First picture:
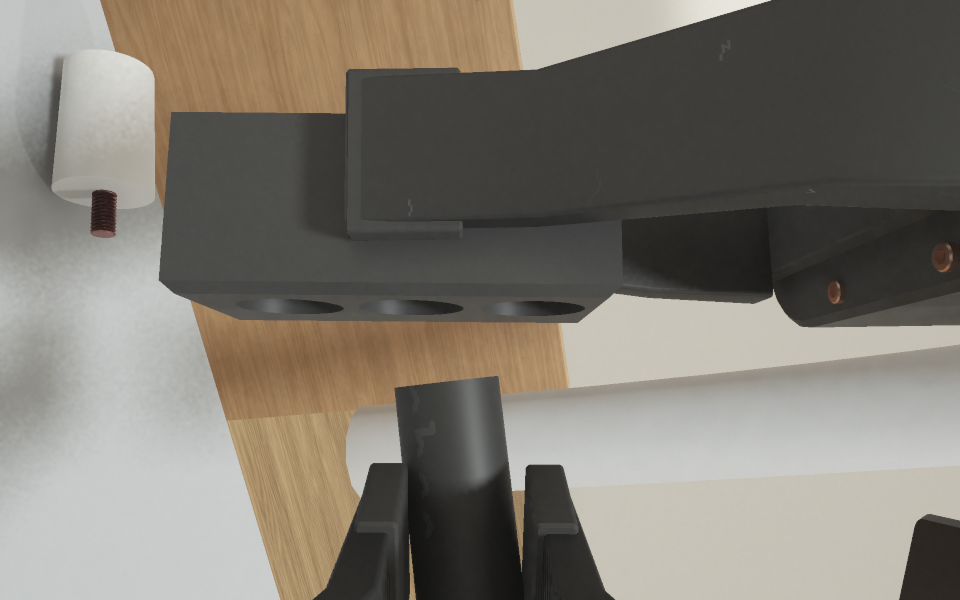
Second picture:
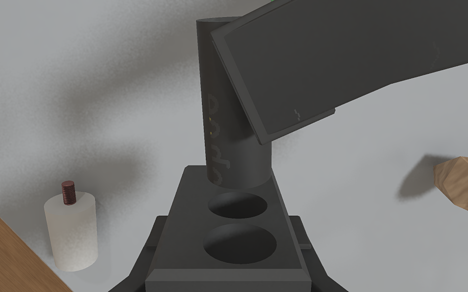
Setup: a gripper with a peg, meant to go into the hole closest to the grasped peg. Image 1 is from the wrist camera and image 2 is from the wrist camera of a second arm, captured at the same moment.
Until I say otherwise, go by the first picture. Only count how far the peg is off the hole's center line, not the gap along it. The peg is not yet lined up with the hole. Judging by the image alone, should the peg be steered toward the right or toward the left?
Toward the left
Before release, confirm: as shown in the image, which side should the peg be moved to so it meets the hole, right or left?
Left
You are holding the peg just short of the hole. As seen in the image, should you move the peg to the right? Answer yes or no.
No
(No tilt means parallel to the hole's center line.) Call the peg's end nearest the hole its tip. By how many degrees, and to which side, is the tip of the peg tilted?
7.2° to the left
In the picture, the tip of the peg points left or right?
left
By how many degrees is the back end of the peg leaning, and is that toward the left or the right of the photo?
7.2°, toward the right.
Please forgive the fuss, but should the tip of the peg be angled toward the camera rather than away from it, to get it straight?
No
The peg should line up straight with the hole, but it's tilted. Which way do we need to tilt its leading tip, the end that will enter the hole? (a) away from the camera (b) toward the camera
a
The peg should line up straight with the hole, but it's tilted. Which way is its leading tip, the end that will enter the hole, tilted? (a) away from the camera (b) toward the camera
b
